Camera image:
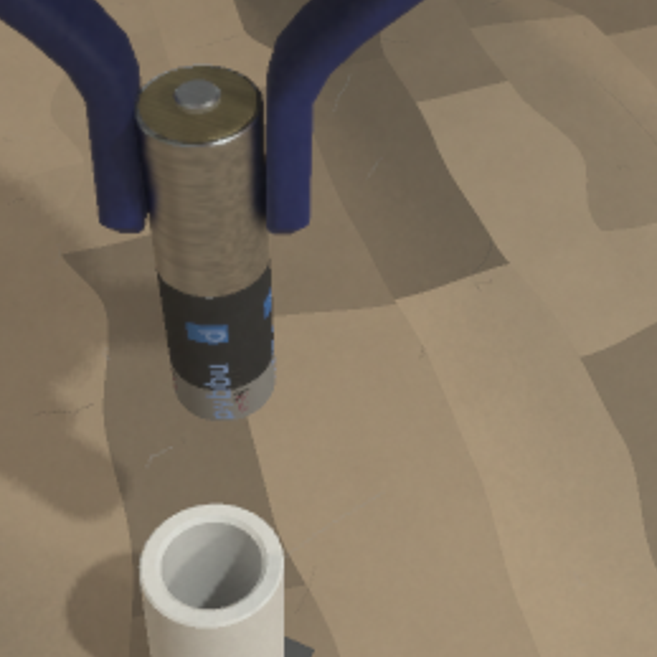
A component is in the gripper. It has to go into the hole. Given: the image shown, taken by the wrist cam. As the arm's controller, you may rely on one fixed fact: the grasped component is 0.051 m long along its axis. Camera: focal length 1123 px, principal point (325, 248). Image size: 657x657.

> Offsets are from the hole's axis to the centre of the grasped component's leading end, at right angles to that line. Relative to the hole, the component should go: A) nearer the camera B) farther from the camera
A
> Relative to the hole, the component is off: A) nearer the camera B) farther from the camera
B
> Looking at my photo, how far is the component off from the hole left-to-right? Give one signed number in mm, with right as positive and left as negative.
+3 mm
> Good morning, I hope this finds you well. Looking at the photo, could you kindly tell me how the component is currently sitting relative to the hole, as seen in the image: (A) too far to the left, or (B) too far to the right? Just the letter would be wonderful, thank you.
B
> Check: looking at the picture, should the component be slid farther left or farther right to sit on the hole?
Farther left
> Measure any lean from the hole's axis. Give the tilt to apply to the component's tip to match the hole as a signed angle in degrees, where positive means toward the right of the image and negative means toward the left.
-2°
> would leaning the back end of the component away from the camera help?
yes
